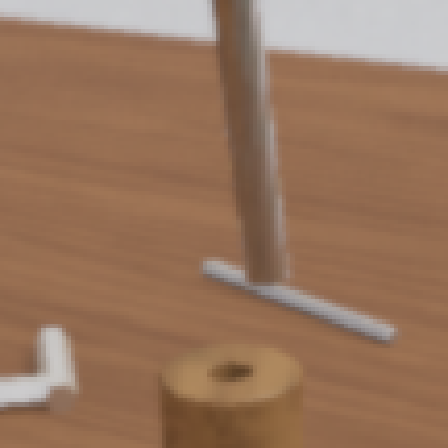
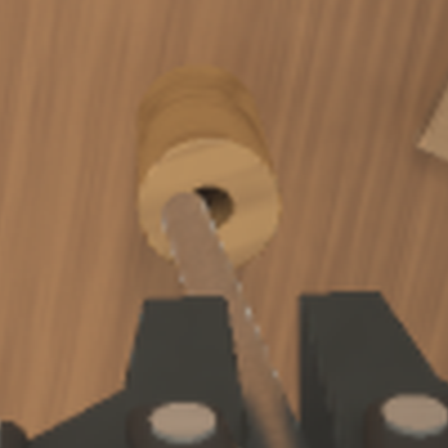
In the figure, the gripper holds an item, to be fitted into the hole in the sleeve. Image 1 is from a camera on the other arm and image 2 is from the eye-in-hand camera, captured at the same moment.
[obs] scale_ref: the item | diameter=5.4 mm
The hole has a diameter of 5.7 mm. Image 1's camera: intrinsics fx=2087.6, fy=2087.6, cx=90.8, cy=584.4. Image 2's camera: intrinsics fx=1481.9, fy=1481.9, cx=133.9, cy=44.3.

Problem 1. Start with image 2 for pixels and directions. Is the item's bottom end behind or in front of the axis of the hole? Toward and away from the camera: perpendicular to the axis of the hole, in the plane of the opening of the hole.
in front

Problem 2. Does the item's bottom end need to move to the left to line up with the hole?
no

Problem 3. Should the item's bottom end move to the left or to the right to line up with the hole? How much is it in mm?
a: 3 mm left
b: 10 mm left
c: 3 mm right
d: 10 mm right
c

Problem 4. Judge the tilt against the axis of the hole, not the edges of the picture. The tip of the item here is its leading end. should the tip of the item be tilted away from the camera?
yes

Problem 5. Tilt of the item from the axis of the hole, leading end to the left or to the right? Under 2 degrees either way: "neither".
left

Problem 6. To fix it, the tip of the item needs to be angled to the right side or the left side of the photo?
It needs to be angled to the right side.

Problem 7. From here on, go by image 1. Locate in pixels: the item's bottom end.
(267, 276)

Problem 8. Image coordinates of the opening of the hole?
(230, 371)

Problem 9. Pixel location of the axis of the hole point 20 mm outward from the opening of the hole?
(224, 216)

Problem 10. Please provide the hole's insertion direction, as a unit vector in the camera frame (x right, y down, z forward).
[0.06, 0.87, 0.48]

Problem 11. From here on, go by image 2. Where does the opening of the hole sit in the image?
(210, 208)

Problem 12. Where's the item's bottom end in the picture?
(184, 214)

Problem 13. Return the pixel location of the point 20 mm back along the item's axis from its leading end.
(214, 293)

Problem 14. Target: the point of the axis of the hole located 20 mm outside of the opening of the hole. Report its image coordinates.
(219, 274)

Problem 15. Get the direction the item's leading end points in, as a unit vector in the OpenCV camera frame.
[-0.12, -0.30, 0.95]

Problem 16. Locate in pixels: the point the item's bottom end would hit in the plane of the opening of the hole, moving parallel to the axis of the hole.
(180, 179)

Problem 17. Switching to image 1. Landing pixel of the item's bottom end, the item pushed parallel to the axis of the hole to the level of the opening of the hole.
(269, 364)
